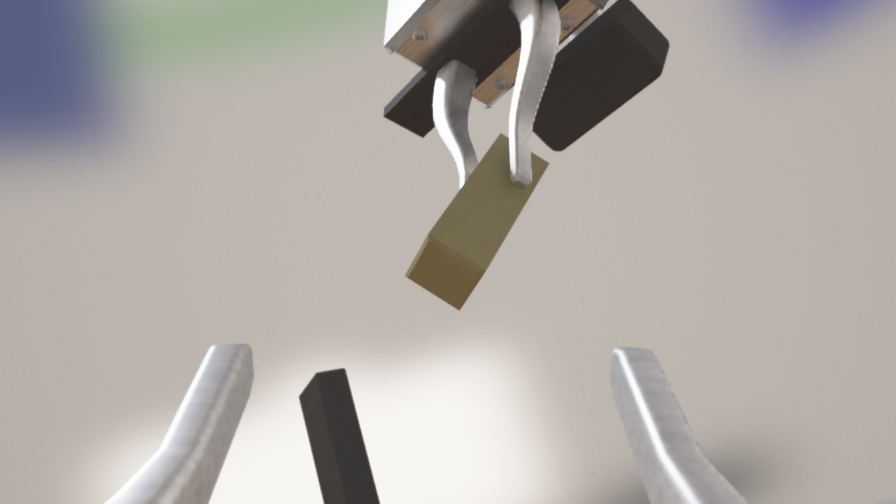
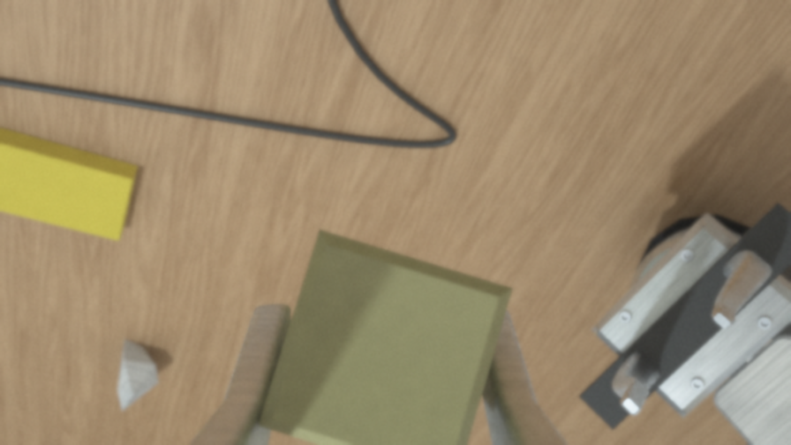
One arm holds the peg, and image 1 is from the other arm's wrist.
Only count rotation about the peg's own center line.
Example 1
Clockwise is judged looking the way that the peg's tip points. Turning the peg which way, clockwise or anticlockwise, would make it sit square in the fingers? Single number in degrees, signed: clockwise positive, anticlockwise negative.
-16
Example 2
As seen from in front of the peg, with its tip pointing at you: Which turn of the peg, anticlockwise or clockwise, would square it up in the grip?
clockwise
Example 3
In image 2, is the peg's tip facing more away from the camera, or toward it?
away
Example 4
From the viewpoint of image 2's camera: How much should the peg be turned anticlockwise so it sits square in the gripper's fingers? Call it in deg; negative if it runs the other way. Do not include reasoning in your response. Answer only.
16
